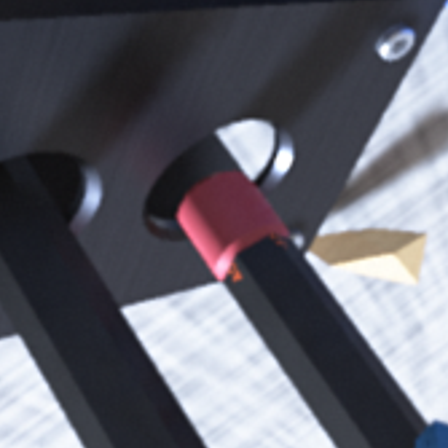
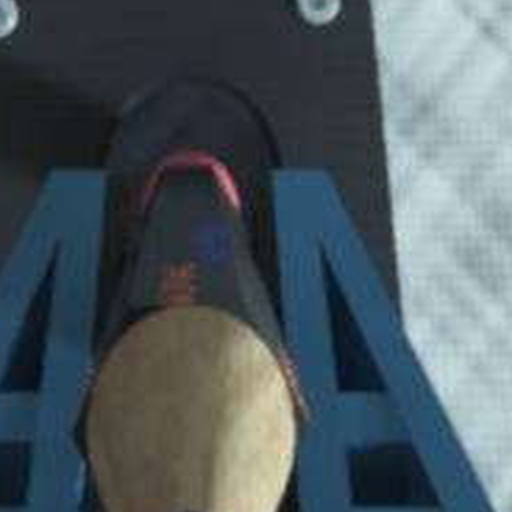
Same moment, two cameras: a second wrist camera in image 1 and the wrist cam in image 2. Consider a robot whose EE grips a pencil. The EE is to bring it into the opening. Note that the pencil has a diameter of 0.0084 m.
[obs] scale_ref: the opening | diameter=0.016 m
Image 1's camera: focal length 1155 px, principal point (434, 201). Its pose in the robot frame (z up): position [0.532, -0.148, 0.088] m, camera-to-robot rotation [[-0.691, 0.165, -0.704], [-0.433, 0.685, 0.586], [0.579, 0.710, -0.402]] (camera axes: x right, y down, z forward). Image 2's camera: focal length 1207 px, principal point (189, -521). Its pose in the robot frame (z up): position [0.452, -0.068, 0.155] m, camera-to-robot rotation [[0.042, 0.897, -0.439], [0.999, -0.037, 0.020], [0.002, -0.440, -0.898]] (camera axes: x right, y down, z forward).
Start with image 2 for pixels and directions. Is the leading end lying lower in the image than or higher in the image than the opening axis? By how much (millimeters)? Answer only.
1.9 mm lower
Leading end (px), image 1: (210, 193)
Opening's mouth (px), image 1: (219, 182)
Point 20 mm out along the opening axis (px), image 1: (322, 325)
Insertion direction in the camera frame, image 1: [-0.58, -0.71, 0.40]
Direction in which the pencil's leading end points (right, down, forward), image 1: [-0.58, -0.71, 0.40]
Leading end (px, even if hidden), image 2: (189, 201)
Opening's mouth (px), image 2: (188, 177)
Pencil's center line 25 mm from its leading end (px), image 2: (189, 236)
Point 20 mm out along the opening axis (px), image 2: (189, 198)
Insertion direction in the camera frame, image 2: [0.00, 0.44, 0.90]
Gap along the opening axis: 1.2 mm
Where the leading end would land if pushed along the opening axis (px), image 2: (189, 200)
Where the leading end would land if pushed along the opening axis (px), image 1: (204, 185)
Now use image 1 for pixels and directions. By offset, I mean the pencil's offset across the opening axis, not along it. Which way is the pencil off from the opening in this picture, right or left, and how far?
Left, 1.4 mm
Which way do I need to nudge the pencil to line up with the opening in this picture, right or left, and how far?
Right, 1.4 mm
